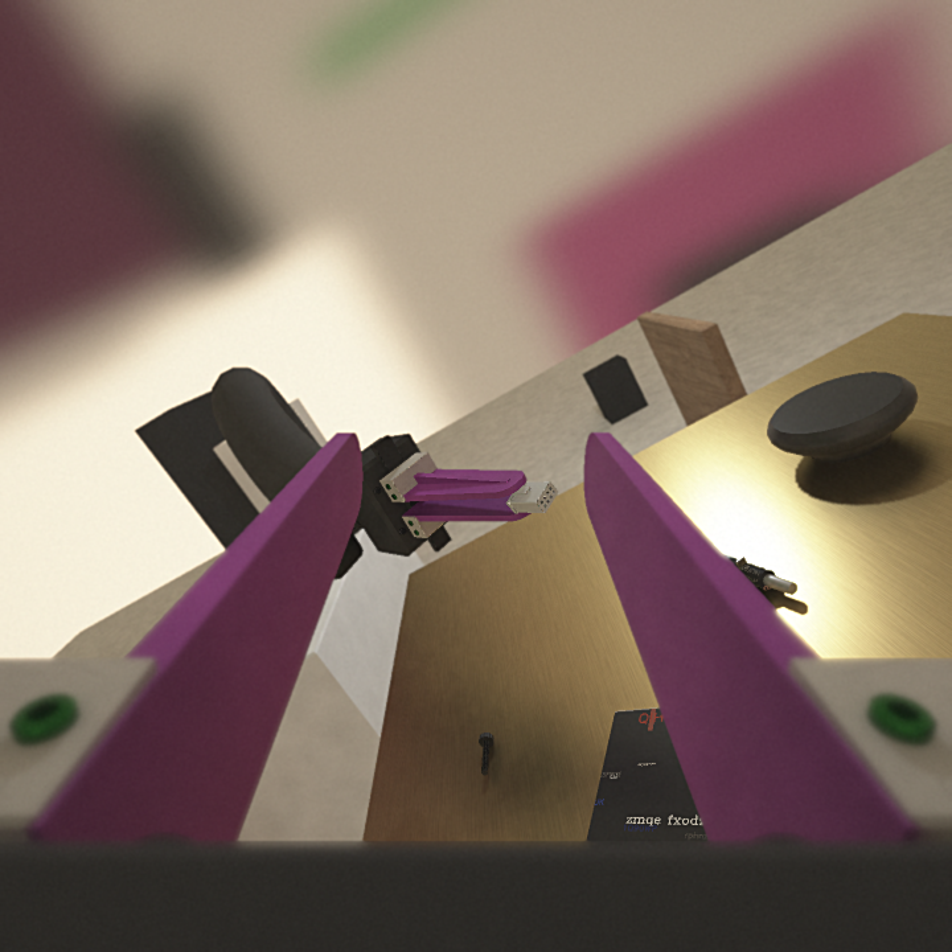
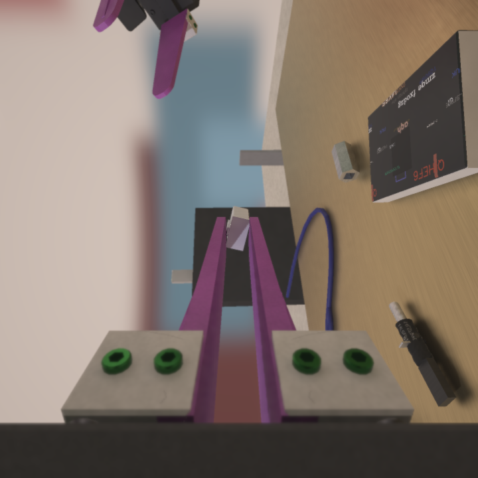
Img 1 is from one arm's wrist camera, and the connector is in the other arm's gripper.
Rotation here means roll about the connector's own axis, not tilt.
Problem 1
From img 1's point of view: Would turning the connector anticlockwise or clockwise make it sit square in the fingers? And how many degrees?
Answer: clockwise, 13°
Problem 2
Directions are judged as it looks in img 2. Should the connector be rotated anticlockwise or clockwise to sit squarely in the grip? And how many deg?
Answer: anticlockwise, 13°
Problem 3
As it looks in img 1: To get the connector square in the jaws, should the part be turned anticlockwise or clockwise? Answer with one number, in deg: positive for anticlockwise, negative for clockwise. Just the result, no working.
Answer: -13
